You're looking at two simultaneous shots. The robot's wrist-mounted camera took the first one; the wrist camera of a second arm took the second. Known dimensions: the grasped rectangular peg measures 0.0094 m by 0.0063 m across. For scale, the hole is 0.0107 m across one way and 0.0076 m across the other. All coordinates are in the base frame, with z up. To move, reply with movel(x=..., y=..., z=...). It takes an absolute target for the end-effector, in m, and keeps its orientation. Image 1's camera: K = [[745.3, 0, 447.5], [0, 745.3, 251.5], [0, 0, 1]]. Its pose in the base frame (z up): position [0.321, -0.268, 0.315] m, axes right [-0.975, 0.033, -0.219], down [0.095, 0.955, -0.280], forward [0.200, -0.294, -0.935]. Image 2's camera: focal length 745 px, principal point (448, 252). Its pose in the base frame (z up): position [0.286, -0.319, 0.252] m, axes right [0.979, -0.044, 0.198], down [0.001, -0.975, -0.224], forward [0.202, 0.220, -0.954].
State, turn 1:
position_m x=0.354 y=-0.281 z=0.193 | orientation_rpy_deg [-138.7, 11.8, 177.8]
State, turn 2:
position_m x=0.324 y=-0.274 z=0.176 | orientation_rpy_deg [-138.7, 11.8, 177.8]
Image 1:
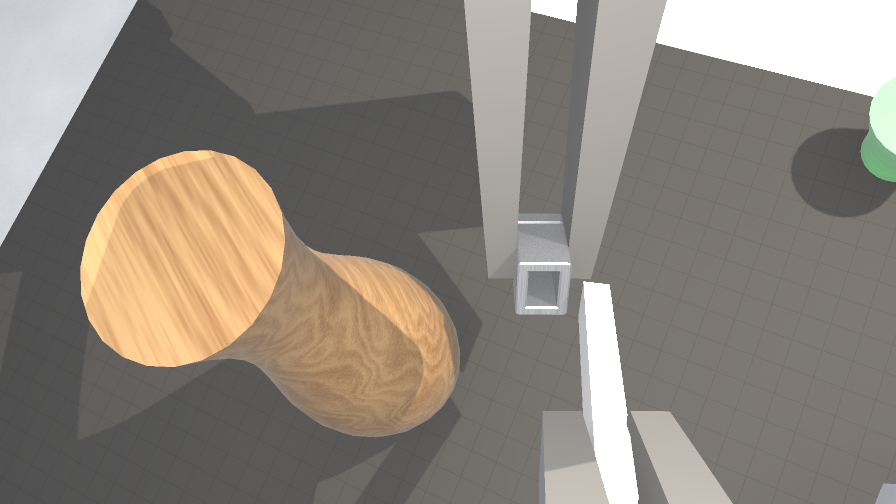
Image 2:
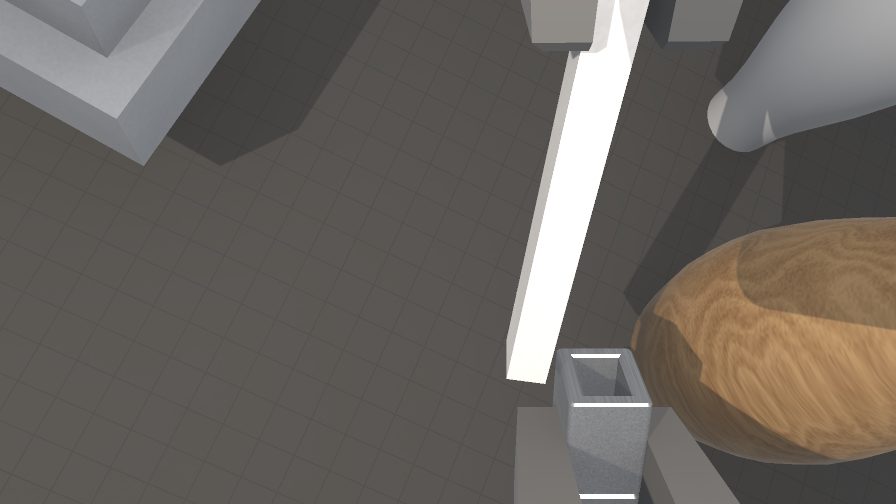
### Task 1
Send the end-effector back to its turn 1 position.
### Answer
movel(x=0.354, y=-0.281, z=0.193)

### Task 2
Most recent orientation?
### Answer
[-138.7, 11.8, 177.8]

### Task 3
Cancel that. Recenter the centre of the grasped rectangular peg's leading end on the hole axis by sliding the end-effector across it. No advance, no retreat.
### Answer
movel(x=0.336, y=-0.276, z=0.180)
